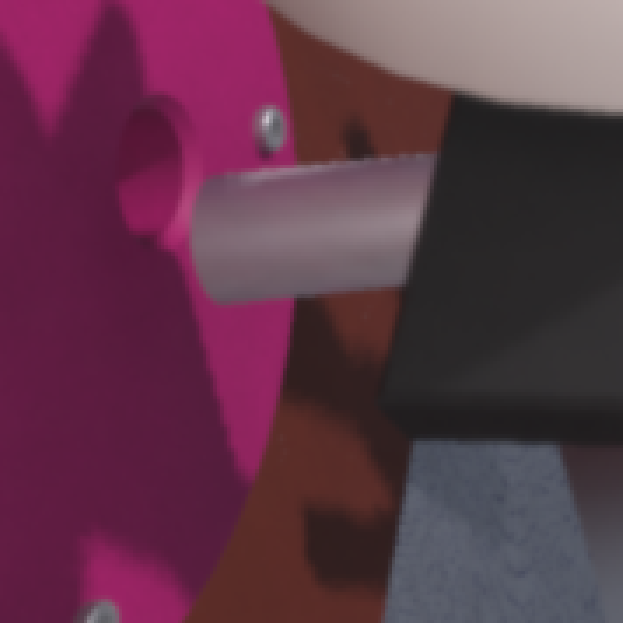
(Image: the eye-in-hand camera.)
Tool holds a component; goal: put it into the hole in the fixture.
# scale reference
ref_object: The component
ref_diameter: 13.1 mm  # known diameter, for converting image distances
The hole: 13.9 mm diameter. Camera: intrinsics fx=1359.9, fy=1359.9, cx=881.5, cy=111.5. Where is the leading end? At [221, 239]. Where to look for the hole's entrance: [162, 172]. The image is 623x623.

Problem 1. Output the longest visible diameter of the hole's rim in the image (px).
133 px
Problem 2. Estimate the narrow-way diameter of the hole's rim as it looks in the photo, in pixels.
71 px
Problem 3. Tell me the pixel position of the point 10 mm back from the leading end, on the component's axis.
[321, 229]
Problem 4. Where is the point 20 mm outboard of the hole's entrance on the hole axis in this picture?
[352, 167]
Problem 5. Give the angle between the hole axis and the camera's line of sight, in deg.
62°
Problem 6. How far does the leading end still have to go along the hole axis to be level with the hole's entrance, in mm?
8.2 mm
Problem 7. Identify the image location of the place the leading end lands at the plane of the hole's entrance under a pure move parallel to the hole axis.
[141, 241]
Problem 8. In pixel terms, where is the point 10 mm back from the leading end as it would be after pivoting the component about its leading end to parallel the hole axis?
[319, 237]
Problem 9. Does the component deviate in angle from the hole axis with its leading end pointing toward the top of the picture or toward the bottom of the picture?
Down
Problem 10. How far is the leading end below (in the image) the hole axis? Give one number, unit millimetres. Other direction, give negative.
7.1
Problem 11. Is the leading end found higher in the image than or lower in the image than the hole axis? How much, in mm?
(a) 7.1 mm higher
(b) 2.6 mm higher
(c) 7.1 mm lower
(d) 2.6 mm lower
c
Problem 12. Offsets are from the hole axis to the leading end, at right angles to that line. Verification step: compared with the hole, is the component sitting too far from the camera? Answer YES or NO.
NO
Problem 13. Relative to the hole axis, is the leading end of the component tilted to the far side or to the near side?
Near side
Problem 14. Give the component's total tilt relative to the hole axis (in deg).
5°
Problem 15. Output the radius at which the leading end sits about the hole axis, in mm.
8.1 mm
